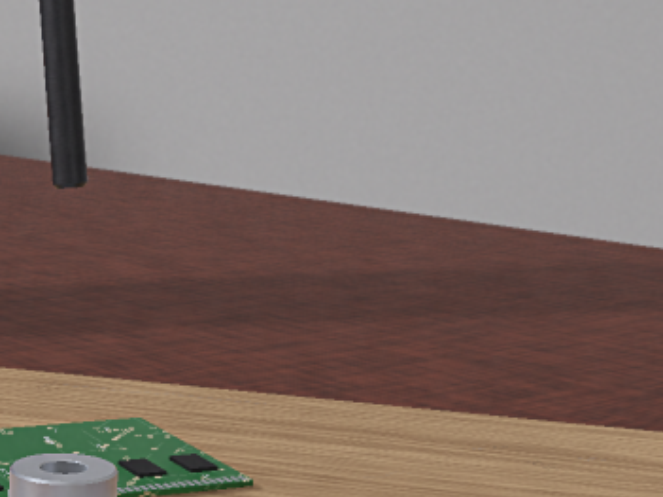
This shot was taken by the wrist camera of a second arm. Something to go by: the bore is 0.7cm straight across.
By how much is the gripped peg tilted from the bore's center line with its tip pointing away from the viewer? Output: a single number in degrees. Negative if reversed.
-5

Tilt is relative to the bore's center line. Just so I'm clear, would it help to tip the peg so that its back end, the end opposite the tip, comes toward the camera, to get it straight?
Yes

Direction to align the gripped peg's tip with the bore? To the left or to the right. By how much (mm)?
0.0 mm

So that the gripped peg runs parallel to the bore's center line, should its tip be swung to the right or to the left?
Left

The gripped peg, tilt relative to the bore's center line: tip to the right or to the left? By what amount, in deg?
6 deg right

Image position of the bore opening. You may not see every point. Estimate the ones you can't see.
(63, 466)

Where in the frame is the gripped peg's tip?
(70, 187)

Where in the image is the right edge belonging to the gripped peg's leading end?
(83, 186)

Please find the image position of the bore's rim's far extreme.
(63, 460)

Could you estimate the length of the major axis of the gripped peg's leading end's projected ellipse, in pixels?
26

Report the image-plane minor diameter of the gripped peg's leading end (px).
0

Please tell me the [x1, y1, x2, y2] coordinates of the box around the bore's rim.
[39, 460, 87, 473]

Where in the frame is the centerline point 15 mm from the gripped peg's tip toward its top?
(62, 86)

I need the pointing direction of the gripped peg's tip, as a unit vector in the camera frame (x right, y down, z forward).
[0.07, 0.99, -0.07]

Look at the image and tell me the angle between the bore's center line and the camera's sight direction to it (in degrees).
75

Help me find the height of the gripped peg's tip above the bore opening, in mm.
41.0

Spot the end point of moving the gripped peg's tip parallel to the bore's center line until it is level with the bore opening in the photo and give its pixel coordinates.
(63, 465)

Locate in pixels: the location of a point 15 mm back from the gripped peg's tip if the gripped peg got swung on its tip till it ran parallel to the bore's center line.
(73, 85)
